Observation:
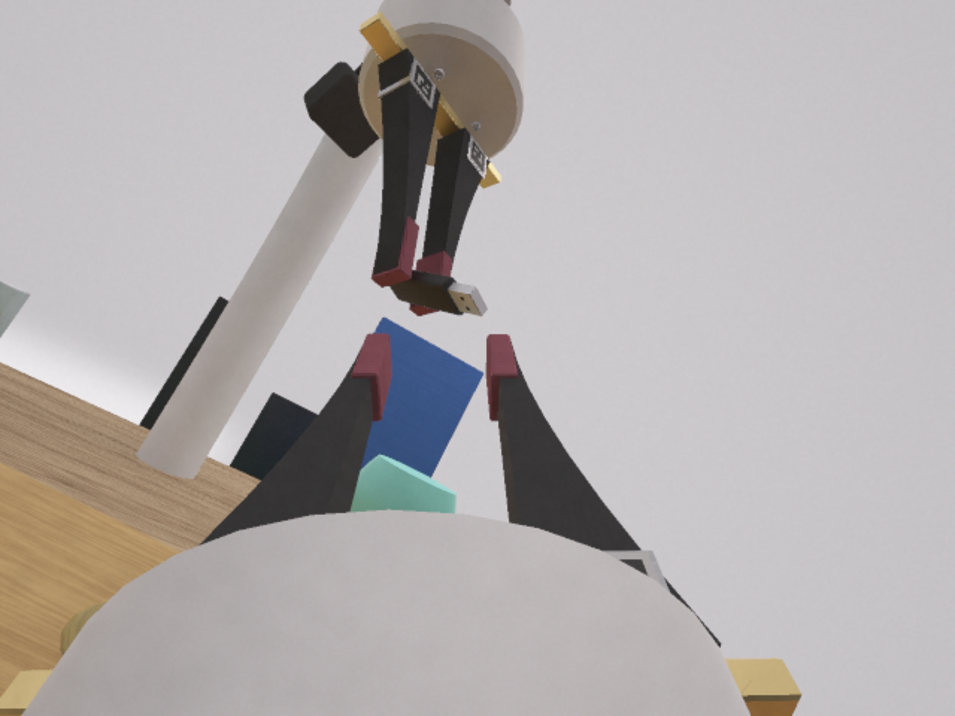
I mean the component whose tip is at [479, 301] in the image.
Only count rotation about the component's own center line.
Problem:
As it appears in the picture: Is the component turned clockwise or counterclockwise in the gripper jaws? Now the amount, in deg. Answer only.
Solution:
15.7° clockwise

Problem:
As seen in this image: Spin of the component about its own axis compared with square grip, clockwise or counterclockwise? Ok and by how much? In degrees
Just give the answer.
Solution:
15.7° clockwise

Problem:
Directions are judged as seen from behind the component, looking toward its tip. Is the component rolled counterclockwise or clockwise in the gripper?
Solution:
counterclockwise

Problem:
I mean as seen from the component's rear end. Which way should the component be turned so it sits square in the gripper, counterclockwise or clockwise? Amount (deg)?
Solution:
15.7° clockwise
